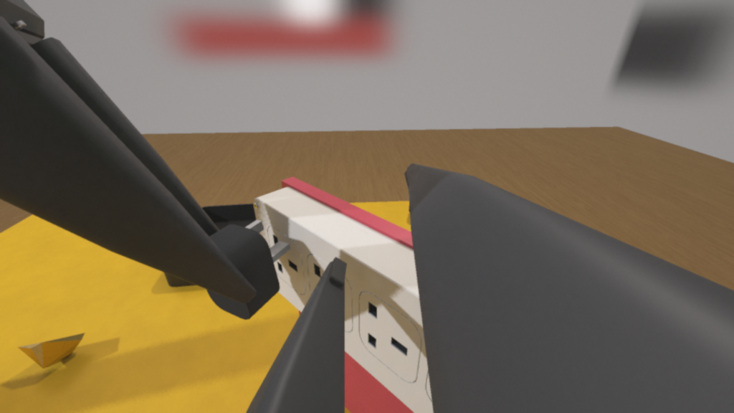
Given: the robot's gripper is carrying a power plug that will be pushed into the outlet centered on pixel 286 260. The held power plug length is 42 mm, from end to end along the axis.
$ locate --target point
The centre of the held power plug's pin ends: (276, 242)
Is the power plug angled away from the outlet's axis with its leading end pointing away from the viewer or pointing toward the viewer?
away

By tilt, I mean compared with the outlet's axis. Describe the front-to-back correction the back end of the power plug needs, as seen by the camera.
Leaning away from the camera

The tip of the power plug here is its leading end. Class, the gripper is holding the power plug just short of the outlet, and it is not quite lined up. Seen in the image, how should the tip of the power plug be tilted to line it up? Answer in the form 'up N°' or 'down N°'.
down 11°

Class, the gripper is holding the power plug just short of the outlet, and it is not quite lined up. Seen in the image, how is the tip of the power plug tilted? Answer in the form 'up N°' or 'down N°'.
up 11°

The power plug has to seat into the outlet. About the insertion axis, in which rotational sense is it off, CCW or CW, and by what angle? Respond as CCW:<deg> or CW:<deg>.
CCW:5

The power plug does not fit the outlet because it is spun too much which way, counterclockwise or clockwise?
counterclockwise

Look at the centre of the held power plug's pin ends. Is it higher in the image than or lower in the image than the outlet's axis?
higher

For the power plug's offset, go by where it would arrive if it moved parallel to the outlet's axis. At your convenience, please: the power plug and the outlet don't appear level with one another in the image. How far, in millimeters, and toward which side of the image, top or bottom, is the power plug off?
Toward the top, 13.5 mm

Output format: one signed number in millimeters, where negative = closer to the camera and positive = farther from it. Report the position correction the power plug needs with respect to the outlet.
6.6

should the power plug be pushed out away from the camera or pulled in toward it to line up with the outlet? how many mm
pushed out away from the camera, 6.6 mm

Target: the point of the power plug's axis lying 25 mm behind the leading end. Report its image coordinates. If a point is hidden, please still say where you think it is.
(245, 265)

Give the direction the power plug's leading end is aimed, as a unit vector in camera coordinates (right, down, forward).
[0.47, -0.44, 0.76]

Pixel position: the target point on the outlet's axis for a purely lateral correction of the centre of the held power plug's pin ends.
(282, 262)

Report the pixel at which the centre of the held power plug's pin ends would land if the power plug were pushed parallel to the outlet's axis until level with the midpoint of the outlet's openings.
(280, 240)
